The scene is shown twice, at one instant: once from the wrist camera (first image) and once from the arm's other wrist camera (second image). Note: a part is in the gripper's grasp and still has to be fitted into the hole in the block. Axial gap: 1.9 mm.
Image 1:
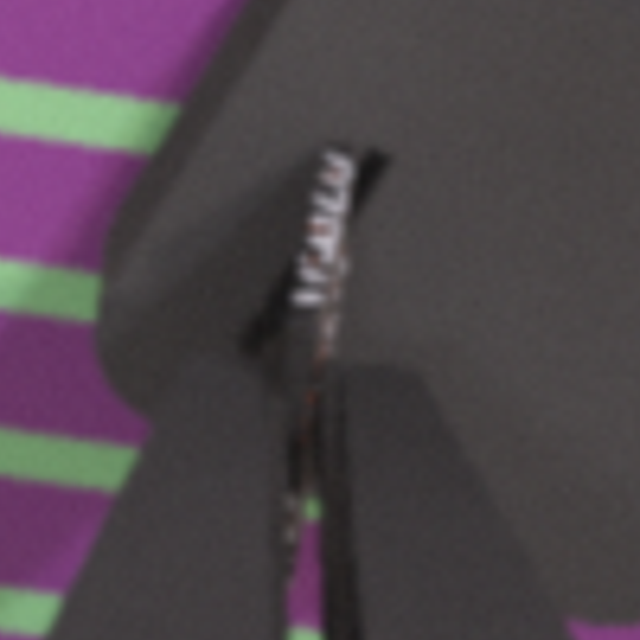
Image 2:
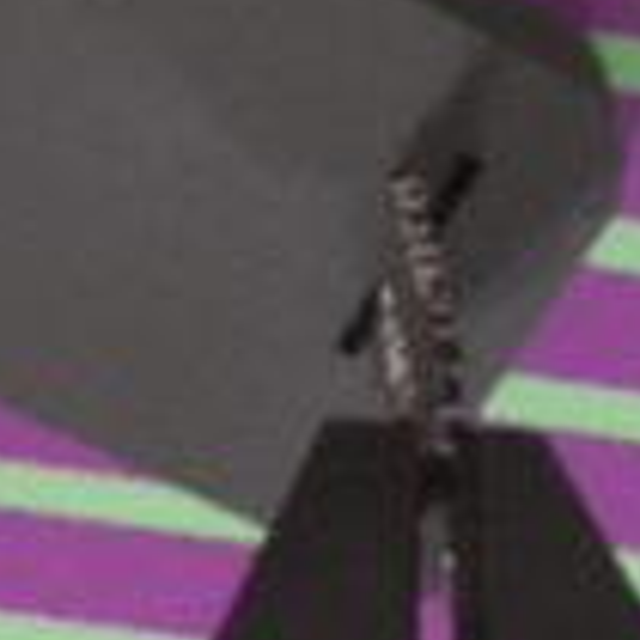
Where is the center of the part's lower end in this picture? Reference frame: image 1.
x=331, y=261

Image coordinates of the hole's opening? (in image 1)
x=313, y=255

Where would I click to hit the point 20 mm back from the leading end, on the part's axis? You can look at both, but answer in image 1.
x=307, y=377

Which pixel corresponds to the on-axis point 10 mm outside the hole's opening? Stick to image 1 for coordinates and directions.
x=315, y=315

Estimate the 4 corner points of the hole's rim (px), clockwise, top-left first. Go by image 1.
x=369, y=148, x=393, y=160, x=259, y=359, x=236, y=348

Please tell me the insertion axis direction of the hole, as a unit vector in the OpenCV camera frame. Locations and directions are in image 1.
[0.02, -0.40, 0.92]

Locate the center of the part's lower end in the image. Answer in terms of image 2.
x=390, y=273

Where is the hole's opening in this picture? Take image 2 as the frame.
x=408, y=258

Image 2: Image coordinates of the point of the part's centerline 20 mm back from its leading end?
x=420, y=399

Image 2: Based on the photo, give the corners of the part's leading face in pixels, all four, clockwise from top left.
x=388, y=163, x=411, y=163, x=392, y=379, x=371, y=379

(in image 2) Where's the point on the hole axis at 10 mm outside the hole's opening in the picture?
x=408, y=313

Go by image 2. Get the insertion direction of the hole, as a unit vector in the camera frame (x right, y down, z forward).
[0.02, -0.40, 0.92]

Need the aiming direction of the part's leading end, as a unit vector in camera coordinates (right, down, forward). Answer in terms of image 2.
[-0.11, -0.44, 0.89]

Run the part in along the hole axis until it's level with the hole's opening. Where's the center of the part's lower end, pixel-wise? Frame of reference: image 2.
x=390, y=264

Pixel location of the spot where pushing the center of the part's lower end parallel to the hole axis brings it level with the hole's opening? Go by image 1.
x=331, y=250

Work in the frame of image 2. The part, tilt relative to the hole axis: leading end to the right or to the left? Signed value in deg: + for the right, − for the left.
-7

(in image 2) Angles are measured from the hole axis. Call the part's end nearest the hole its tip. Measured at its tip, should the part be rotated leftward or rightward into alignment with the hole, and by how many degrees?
Rightward, 7°

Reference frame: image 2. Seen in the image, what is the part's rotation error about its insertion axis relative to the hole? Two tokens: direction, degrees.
anticlockwise 26

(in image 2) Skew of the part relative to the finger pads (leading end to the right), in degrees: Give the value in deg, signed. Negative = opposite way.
-8

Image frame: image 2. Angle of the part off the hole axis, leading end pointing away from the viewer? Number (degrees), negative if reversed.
-3

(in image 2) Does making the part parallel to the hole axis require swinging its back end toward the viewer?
Yes

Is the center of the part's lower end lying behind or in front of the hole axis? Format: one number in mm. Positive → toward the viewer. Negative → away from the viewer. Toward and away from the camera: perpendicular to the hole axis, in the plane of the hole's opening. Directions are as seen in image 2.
-0.6

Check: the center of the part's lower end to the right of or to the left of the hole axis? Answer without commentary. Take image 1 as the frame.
Right

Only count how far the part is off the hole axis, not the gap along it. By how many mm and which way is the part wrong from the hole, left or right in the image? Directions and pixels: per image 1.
1.7 mm right
